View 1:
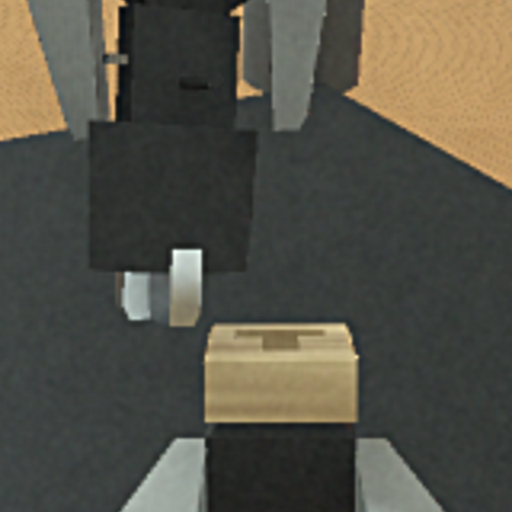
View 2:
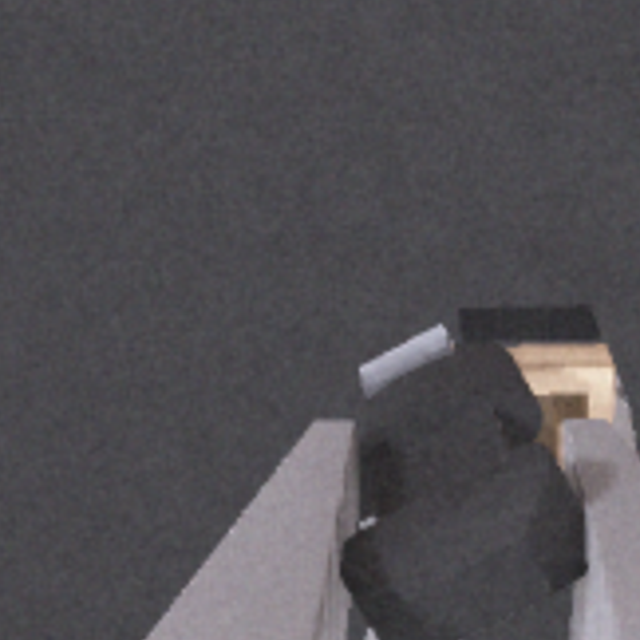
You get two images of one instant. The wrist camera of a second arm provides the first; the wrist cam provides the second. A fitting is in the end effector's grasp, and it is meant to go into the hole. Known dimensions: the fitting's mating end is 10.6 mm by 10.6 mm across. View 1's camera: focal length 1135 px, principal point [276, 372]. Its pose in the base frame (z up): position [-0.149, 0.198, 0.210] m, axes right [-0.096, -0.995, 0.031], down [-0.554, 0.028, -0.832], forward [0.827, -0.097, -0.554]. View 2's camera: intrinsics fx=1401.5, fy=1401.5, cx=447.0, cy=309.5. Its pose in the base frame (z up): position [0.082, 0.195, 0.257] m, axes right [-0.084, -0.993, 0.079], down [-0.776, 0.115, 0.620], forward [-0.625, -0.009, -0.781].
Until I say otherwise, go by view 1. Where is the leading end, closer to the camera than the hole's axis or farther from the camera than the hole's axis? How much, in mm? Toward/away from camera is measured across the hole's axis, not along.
Farther, 8.7 mm
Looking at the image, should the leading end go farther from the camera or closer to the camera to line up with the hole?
Closer
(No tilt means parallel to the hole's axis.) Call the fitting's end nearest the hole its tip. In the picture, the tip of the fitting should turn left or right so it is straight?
right
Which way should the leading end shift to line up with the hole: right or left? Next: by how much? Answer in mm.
Right, 13.7 mm
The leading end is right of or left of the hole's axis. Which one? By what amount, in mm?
Left, 13.7 mm
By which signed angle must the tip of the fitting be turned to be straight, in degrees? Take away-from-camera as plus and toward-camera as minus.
+3°
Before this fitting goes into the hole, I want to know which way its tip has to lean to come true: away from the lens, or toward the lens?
Away from the lens
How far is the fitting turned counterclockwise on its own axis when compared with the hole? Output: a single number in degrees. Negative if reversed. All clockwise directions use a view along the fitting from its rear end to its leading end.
27
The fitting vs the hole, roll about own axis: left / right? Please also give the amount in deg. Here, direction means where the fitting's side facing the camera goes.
Right, 27°
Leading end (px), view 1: [168, 320]
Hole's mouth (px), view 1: [280, 339]
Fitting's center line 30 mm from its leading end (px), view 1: [177, 76]
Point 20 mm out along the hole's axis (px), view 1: [279, 170]
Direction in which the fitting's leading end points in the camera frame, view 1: [-0.06, 0.98, 0.20]
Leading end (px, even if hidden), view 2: [421, 379]
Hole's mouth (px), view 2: [540, 437]
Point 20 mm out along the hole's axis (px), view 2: [561, 517]
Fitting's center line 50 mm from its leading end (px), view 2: [475, 578]
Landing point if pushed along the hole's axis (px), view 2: [420, 377]
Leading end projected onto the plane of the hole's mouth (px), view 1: [168, 325]
